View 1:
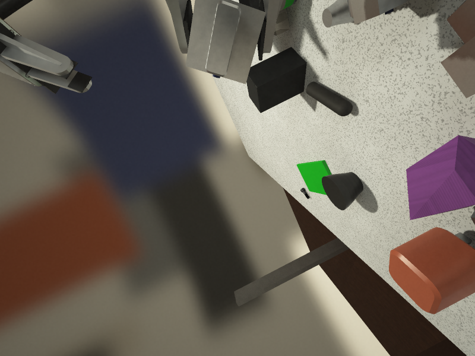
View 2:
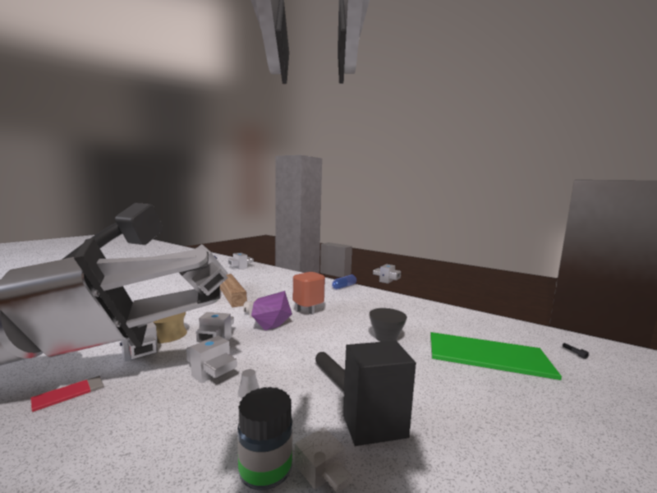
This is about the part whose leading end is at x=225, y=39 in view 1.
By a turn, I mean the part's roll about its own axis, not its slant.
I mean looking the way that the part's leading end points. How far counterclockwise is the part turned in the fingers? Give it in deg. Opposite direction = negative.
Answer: -16
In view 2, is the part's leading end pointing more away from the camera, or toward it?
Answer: toward
